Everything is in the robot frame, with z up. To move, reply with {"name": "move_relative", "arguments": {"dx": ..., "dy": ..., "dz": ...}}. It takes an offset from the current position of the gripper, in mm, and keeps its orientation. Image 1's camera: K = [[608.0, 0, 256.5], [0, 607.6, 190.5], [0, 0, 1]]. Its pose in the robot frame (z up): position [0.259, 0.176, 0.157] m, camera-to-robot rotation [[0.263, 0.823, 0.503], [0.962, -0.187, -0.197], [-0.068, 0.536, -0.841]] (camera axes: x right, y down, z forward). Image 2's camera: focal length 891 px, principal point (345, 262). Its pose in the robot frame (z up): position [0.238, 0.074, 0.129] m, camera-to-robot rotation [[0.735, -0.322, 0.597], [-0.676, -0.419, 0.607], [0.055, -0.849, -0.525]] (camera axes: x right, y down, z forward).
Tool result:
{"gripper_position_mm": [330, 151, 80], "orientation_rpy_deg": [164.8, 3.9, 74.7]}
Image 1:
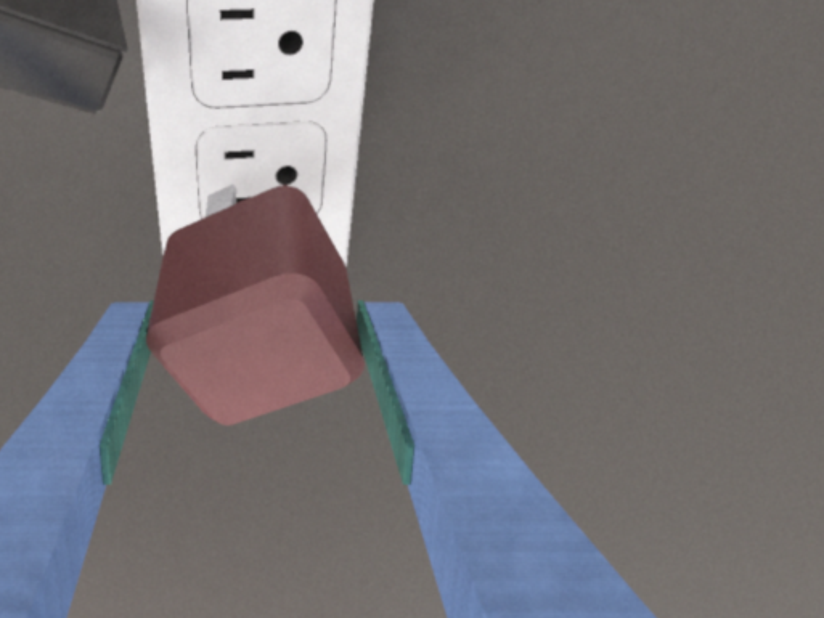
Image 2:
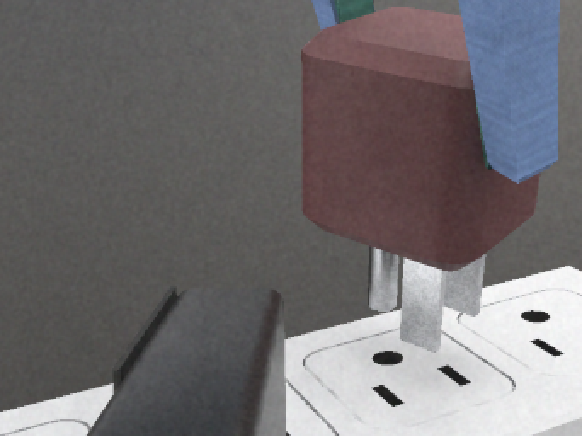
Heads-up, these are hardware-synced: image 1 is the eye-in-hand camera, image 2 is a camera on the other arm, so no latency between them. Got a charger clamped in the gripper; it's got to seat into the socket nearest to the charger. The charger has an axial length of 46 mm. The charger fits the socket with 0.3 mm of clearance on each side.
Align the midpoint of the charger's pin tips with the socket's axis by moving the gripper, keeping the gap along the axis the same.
{"name": "move_relative", "arguments": {"dx": 1, "dy": 2, "dz": -1}}
